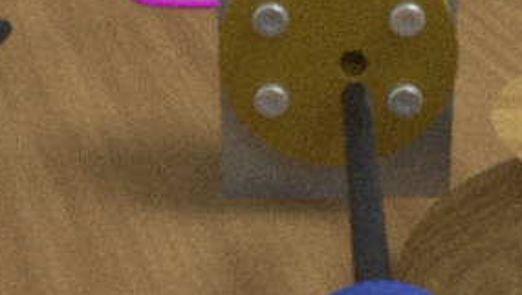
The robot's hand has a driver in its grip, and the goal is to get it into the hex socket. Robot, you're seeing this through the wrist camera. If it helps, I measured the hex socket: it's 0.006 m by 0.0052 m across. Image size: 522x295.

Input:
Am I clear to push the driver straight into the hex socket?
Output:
Yes. It's lined up and straight, so guide it straight in.
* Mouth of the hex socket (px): (353, 65)
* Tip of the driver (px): (355, 93)
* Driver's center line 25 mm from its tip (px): (361, 156)
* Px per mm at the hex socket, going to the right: 5.2
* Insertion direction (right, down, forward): [0.00, -0.35, 0.94]
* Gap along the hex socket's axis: 12.8 mm
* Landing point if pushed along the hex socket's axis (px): (353, 64)
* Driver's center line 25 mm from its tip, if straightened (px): (360, 157)
